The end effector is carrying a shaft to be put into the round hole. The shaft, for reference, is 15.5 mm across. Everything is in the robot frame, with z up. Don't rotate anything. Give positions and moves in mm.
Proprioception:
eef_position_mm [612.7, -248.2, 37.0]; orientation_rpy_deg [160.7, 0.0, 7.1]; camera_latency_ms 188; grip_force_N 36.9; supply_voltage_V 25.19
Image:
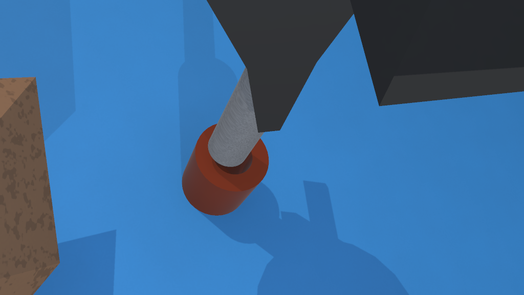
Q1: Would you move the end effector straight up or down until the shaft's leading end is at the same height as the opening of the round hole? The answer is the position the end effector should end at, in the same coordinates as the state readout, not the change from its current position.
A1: [612.7, -248.2, 32.8]
